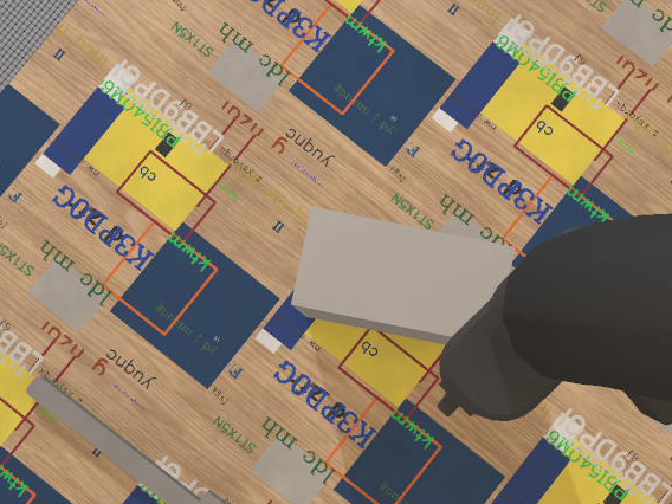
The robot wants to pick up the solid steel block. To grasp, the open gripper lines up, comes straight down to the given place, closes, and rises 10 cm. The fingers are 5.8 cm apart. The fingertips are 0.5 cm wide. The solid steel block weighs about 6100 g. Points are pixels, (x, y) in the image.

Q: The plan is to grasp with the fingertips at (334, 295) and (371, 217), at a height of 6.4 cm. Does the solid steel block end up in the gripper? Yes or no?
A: No
